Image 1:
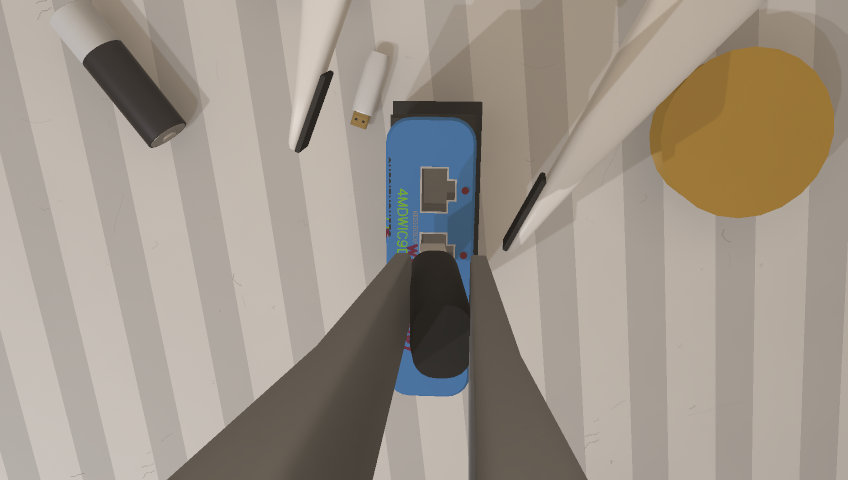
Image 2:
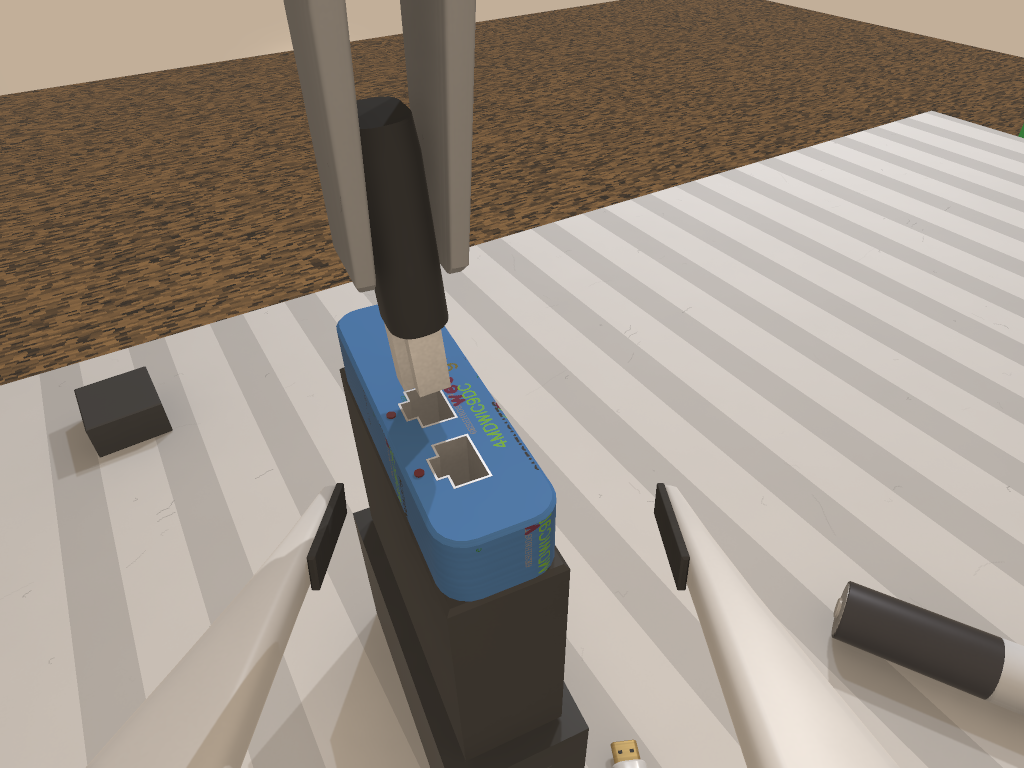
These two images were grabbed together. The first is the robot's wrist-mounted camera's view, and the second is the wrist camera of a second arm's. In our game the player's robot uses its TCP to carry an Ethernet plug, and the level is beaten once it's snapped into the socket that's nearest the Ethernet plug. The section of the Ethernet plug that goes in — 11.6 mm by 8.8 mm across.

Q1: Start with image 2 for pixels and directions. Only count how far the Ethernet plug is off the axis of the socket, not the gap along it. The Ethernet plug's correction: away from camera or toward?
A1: Toward the camera.
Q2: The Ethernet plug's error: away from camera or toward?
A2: Away from the camera.
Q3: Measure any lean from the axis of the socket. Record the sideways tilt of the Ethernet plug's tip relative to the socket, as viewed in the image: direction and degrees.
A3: Right, 4°
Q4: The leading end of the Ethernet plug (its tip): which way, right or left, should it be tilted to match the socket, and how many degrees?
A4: Left, 4°
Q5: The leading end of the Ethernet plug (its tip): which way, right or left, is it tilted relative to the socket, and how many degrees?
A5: Right, 4°
